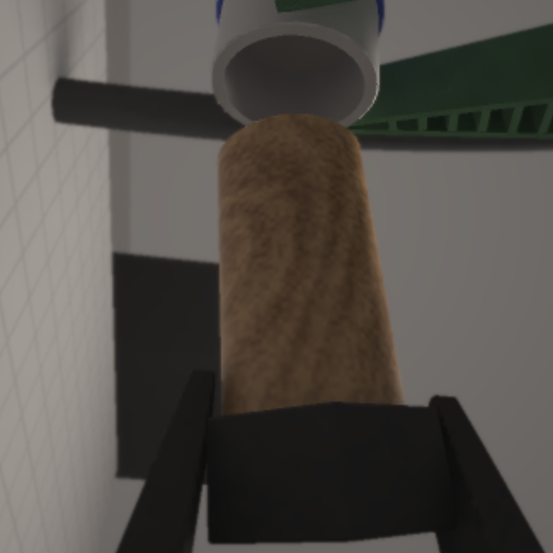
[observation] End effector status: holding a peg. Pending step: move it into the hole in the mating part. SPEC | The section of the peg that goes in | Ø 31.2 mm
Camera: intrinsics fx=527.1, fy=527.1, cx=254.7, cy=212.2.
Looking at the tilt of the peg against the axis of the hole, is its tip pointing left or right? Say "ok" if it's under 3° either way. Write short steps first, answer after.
Tip at (287, 153)
50 mm back along its center line: (310, 387)
If it were straight, that would be at (268, 386)
The difference has a component of 41.9 px right
At about 5.68 px/mm, that's 41.9 / 5.68 = 7.4 mm
Its rear end leans asin(7.4 / 50) = 9° that way, so its tip points left
Answer: left
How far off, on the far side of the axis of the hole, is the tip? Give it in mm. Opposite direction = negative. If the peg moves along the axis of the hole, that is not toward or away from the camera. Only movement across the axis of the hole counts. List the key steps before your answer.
Tip at (287, 153), hole at (293, 89)
Gap along the axis ≈ 13.3 mm
Pushed straight in, it lands at (291, 105)
Its miss has a component of 16.8 px away from the camera
Scale that way ≈ 2.9 px/mm
Offset = 16.8 / 2.9 = 5.8 mm
Answer: 5.8
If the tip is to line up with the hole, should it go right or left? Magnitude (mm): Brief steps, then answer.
Tip at (287, 153), hole at (293, 89)
Gap along the axis ≈ 13.3 mm
Pushed straight in, it lands at (291, 105)
Its miss has a component of 0.1 px left
Scale that way ≈ 4.39 px/mm
Offset = 0.1 / 4.39 = 0.0 mm
Answer: 0.0 mm
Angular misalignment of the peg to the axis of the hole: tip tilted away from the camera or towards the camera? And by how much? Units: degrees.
1° away
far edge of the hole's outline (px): (289, 131)
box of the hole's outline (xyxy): [223, 35, 364, 131]
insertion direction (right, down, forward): [0.10, -0.88, 0.46]
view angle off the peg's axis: 56°
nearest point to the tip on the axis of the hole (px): (289, 137)
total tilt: 9°
